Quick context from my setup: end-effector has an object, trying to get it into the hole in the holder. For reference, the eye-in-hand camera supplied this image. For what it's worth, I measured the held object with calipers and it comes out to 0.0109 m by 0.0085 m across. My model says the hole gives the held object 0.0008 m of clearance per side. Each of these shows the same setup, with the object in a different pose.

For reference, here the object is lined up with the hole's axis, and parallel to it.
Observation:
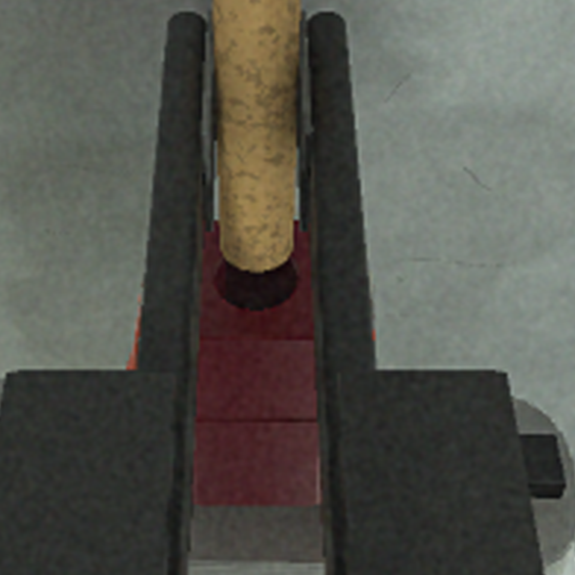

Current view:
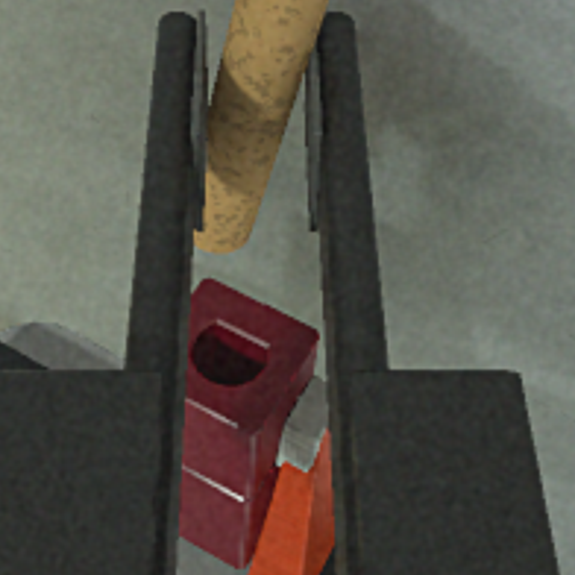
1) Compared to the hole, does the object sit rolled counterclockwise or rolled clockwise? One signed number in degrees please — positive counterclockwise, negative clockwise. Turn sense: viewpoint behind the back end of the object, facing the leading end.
28.8
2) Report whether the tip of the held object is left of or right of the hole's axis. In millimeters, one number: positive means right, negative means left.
-3
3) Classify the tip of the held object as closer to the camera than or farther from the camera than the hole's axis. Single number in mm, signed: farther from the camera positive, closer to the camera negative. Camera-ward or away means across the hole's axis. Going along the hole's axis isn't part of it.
3
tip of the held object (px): [216, 222]
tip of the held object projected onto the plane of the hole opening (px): [211, 333]

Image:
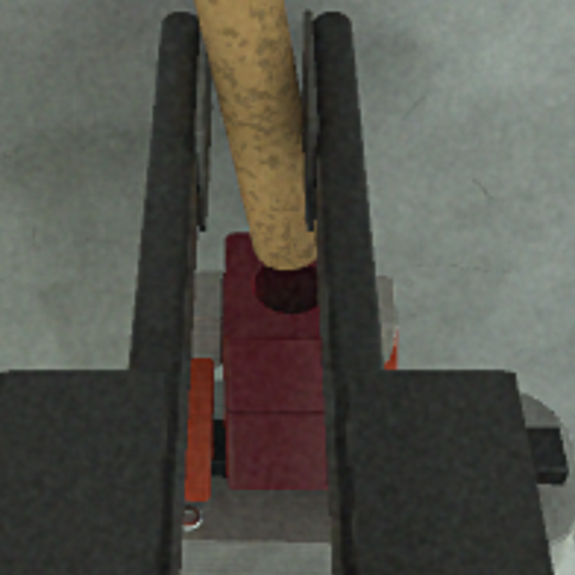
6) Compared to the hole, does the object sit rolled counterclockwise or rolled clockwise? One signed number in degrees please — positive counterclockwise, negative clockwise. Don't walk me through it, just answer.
-25.1
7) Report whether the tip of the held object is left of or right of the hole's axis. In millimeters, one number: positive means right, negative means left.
0
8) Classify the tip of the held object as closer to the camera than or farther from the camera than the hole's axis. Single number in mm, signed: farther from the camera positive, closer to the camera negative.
-13
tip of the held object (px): [289, 240]
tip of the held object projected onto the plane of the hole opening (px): [287, 344]

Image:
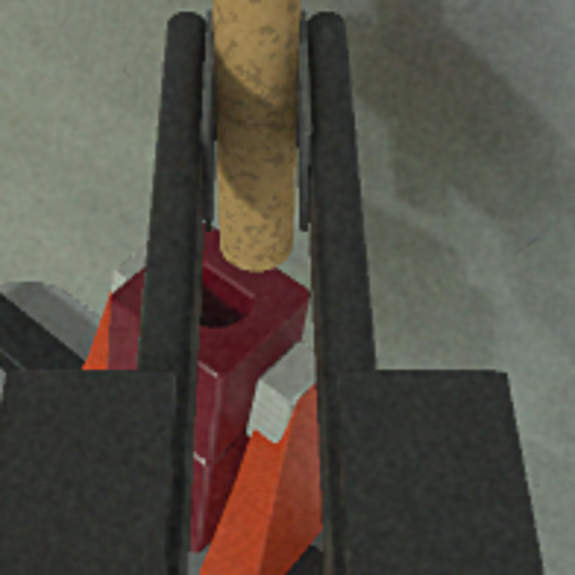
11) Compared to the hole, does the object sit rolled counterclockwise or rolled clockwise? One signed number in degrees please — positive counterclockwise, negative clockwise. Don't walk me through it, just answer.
38.3
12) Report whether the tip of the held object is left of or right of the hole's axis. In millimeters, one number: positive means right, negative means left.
6
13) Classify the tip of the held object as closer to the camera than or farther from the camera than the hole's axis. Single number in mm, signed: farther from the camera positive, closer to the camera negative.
1
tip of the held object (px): [256, 242]
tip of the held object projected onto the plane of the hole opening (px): [248, 294]

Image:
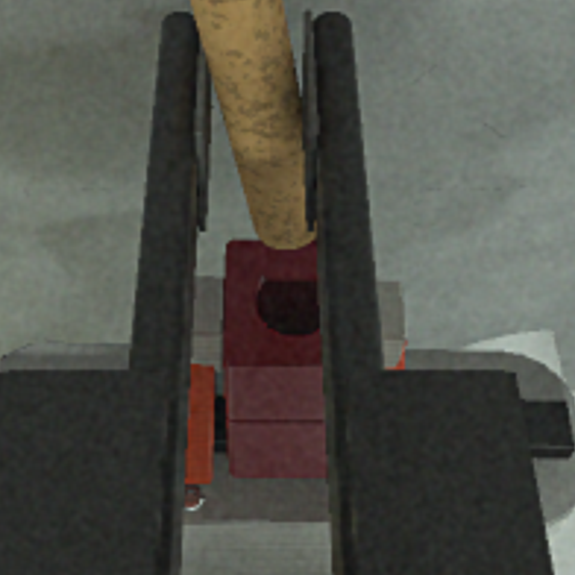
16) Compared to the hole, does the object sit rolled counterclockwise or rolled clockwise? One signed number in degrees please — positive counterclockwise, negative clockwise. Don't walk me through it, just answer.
-21.3
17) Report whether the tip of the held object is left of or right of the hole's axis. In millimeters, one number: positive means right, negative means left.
-2
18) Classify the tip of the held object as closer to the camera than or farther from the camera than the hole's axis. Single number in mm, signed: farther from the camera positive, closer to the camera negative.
3
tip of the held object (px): [288, 218]
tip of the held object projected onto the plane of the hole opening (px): [286, 279]

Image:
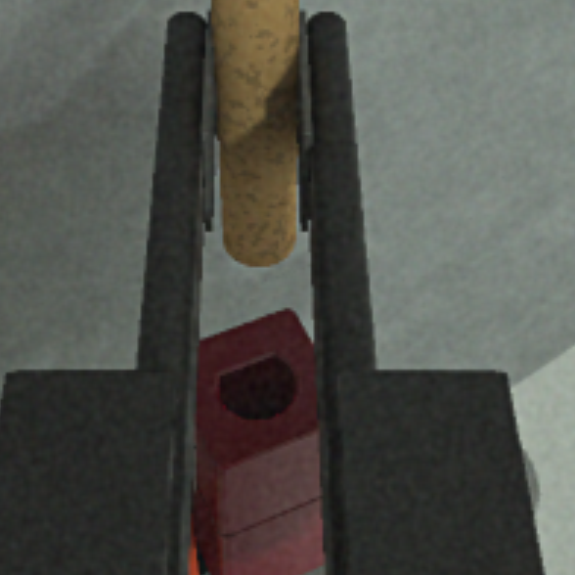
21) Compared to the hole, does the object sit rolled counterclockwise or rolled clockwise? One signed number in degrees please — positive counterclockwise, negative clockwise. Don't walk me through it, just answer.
-23.7
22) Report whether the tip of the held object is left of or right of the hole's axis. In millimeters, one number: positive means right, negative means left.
1
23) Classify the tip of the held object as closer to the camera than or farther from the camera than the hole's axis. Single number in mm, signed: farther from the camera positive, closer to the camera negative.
8
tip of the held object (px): [259, 238]
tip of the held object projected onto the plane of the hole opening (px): [259, 338]

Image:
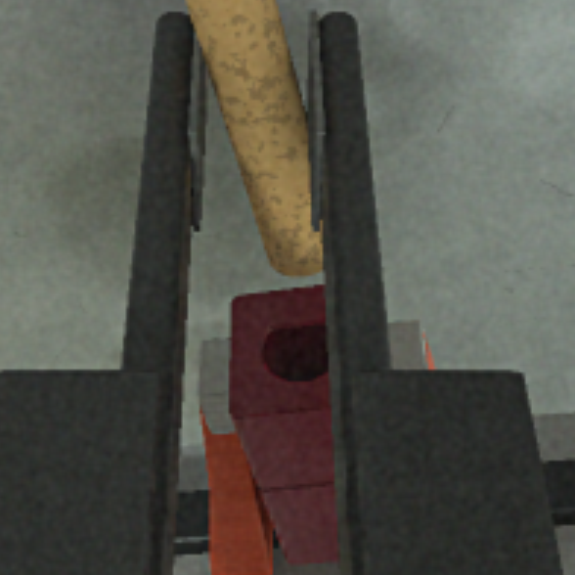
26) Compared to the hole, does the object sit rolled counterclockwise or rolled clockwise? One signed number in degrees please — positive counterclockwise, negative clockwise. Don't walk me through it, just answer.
0.0
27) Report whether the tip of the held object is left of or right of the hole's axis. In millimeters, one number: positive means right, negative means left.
4
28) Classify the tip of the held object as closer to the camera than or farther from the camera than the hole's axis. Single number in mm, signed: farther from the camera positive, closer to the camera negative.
2
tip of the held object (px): [304, 249]
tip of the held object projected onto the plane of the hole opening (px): [325, 326]

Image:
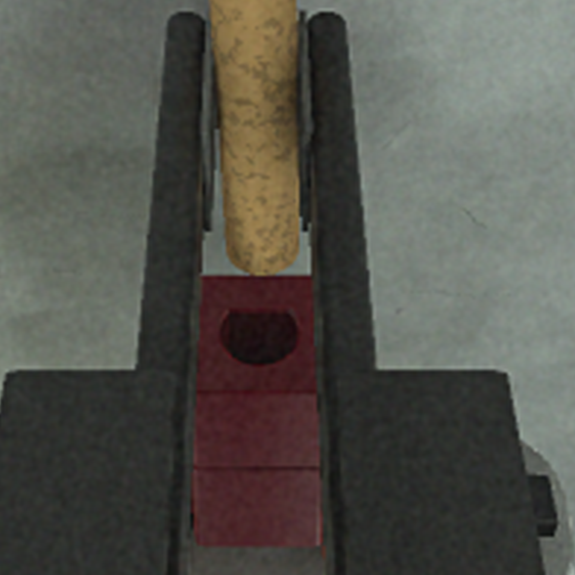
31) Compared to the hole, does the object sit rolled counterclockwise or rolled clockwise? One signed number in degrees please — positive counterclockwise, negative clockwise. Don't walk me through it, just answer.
11.0
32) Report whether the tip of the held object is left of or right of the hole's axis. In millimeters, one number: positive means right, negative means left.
0
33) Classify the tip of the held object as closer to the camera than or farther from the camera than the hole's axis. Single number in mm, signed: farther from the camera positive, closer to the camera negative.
0
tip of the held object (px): [262, 247]
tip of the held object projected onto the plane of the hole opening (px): [262, 331]
